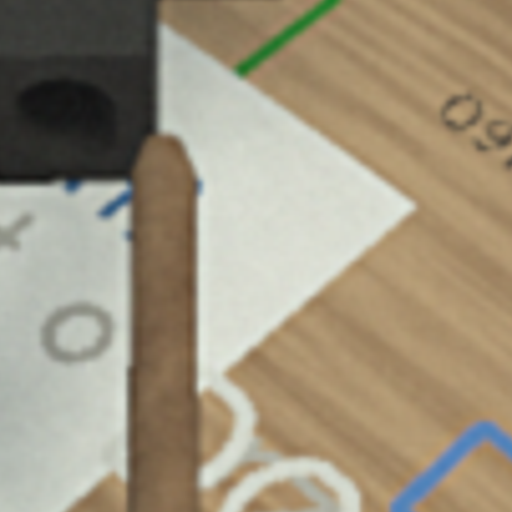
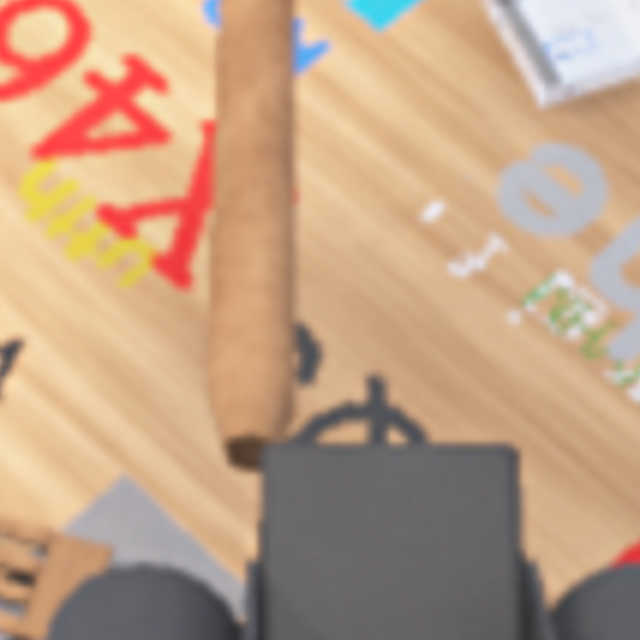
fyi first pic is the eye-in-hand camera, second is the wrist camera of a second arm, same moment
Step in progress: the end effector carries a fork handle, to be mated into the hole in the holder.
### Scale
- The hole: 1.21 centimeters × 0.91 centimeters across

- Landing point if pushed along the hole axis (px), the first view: [163, 120]
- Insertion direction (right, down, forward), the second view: [0.00, 0.87, -0.49]
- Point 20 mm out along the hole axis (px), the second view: [381, 237]
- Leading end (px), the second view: [250, 453]
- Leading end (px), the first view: [163, 150]
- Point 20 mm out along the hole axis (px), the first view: [57, 306]

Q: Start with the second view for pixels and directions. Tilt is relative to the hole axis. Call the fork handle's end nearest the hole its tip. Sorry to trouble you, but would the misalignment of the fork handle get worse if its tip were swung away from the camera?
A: No

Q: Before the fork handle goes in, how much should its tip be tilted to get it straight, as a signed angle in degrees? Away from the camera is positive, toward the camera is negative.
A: +2°
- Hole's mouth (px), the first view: [65, 122]
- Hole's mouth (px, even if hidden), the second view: [385, 503]
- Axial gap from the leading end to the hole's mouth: 4 mm
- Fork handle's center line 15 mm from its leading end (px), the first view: [163, 293]
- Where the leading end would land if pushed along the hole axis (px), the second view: [250, 503]
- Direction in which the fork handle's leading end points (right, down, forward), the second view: [0.00, 0.85, -0.52]
